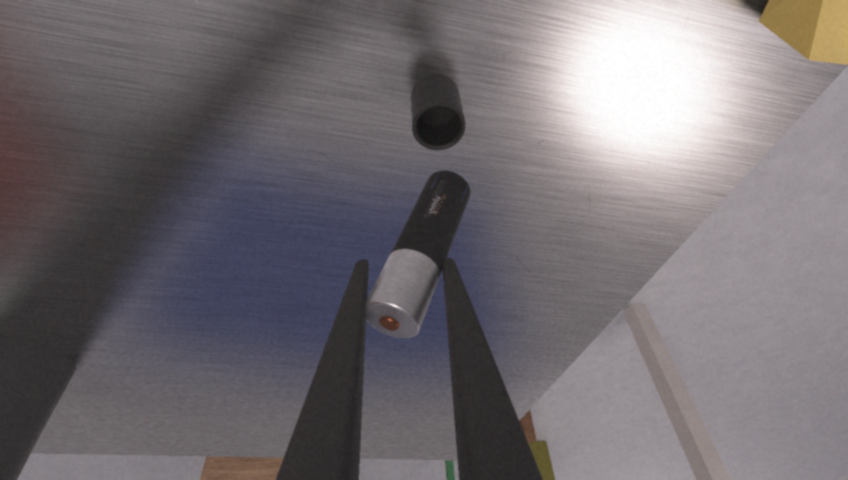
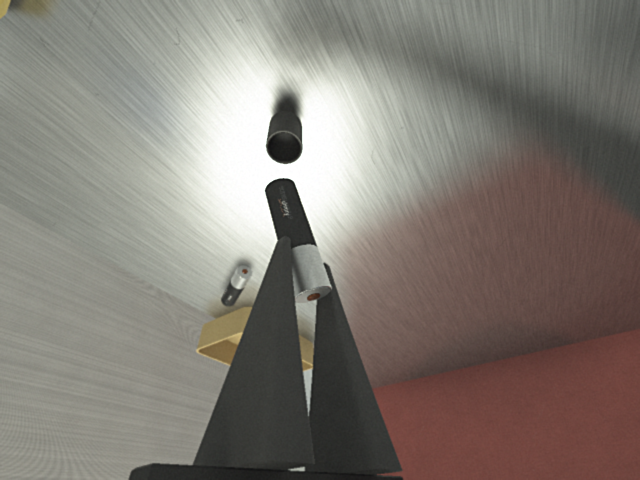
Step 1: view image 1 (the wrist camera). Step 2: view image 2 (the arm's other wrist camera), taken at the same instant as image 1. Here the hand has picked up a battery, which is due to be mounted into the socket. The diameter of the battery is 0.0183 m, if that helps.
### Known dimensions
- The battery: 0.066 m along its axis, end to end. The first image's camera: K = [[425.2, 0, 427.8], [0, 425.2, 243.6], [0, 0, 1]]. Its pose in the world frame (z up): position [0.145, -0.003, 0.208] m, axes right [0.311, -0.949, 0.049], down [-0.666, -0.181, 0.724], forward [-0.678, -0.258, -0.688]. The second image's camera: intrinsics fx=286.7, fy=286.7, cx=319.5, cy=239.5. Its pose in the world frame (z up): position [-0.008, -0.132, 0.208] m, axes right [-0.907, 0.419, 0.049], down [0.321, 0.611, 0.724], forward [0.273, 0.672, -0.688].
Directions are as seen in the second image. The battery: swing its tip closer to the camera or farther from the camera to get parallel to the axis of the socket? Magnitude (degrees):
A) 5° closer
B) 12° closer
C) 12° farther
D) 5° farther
C
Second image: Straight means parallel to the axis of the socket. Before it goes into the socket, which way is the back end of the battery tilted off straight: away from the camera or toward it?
The back end is tilted 12° away from the camera.
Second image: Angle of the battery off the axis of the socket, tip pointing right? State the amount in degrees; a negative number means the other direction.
-17
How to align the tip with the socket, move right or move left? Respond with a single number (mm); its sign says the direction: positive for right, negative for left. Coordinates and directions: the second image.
1
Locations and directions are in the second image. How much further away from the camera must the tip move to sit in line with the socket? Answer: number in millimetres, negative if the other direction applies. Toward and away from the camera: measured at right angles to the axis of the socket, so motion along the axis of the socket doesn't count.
1
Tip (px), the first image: (448, 188)
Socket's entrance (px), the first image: (438, 128)
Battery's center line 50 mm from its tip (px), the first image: (406, 283)
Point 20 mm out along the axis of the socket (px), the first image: (441, 152)
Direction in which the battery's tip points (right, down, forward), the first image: [0.30, -0.70, 0.65]
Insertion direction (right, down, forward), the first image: [-0.05, -0.72, 0.69]
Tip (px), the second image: (280, 188)
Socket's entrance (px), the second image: (284, 148)
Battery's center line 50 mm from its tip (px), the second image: (304, 266)
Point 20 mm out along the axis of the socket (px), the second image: (283, 164)
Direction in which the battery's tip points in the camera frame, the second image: [-0.30, -0.84, 0.46]
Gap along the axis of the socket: 45 mm
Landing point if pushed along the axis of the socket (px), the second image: (283, 147)
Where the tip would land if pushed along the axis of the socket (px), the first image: (440, 128)
